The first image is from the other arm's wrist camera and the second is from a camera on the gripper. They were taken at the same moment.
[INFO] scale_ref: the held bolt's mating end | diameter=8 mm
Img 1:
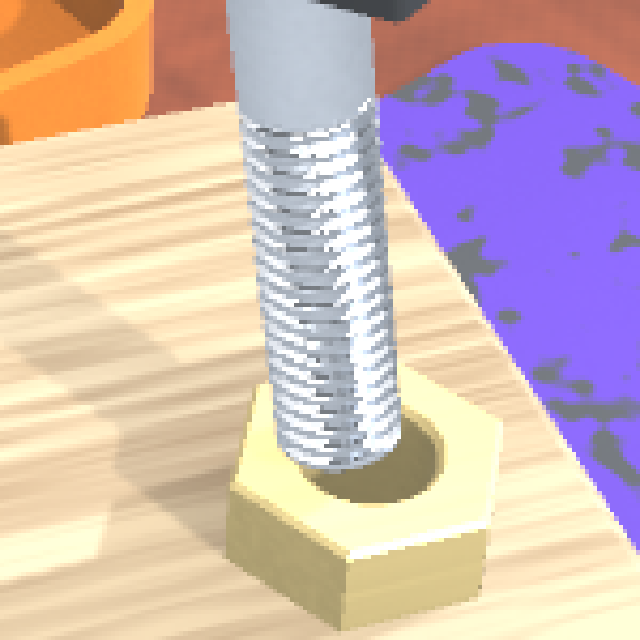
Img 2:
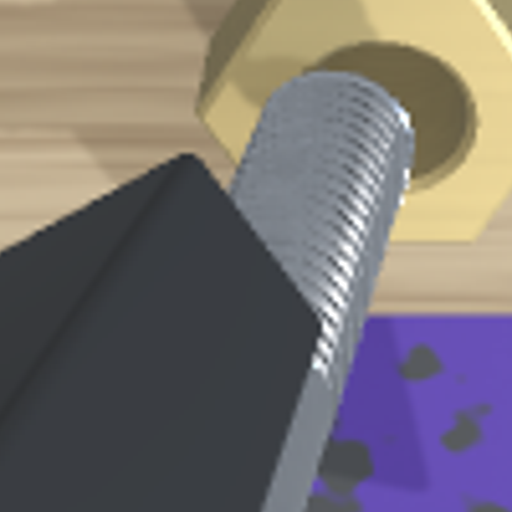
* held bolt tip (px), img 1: x=339, y=433
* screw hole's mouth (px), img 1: x=369, y=449
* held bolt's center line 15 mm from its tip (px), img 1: x=319, y=229
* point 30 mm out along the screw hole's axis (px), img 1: x=410, y=53
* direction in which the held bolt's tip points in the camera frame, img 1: [0.11, 0.80, 0.58]
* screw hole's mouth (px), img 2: x=381, y=120
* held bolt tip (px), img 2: x=336, y=138
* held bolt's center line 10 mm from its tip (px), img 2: x=300, y=237
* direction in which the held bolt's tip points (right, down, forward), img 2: [0.00, -0.38, 0.92]
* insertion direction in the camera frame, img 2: [-0.08, -0.52, 0.85]
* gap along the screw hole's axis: 1.9 mm
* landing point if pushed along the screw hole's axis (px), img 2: x=339, y=117
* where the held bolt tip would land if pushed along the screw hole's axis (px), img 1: x=337, y=455

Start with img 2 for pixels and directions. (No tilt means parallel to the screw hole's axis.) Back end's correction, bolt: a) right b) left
a

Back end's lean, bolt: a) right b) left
b

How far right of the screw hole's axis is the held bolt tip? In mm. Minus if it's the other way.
-2.1

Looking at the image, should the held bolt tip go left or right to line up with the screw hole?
right

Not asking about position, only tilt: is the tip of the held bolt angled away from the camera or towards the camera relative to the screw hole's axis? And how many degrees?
8° away

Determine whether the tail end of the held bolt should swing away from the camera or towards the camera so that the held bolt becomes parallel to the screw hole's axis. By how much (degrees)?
8° away

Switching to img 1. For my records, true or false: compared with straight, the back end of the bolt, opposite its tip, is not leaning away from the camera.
False
